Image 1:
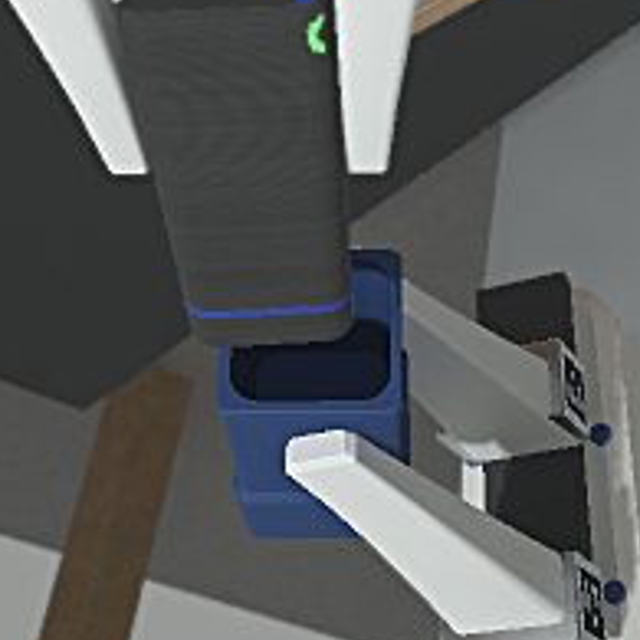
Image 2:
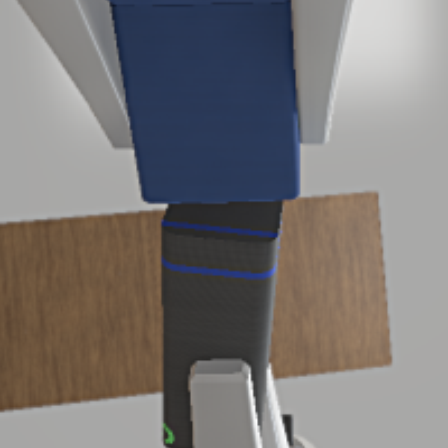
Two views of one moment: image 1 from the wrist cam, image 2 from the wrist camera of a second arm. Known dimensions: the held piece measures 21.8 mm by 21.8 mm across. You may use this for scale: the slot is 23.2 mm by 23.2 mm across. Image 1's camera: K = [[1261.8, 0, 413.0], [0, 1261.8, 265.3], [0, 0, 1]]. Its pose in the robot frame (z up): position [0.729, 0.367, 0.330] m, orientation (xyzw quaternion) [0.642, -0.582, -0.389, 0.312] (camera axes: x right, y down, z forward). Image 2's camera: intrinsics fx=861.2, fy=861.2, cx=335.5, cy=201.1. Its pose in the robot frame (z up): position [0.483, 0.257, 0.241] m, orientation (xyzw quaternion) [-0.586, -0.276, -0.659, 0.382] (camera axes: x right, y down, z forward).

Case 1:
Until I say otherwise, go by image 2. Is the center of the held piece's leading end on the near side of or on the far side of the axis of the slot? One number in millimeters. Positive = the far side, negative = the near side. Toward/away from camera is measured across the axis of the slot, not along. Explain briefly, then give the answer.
Image 2: tip at (225, 205), slot at (226, 161)
Image 1: tip at (272, 277), slot at (311, 327)
Let g be the gap along the axis, d the offset away from image 2's camera, and s the offset to the right in image 2
s ≈ -0.9 mm
In image 2 it looks 8.4 mm out along the axis: 0.85 g - 0.52 d = 8.4
In image 1 it looks -4.5 mm across the axis (right is positive): -0.97 d - 0.26 s = -4.5
Solving: g = 12.9 mm, d = 4.9 mm
Final answer: 4.9
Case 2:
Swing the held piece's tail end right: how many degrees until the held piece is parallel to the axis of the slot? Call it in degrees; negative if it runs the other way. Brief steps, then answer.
Tip at (225, 205)
30 mm back along its center line: (220, 321)
If it were straight, that would be at (236, 321)
The difference has a component of 16.5 px left
At about 4.75 px/mm, that's 16.5 / 4.75 = 3.5 mm
Its tail end leans asin(3.5 / 30) = 7° that way, so its tip points right
Final answer: 7
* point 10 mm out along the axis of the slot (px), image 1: (307, 296)
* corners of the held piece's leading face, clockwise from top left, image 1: (194, 219), (347, 211), (354, 339), (190, 348)
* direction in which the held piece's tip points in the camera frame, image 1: [-0.01, 0.58, 0.81]
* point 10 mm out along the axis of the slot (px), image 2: (230, 207)
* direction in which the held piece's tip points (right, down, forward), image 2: [0.11, -0.82, -0.56]
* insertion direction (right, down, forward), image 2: [-0.01, -0.82, -0.57]
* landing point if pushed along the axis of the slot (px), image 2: (220, 148)
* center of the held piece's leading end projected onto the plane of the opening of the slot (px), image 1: (279, 318)
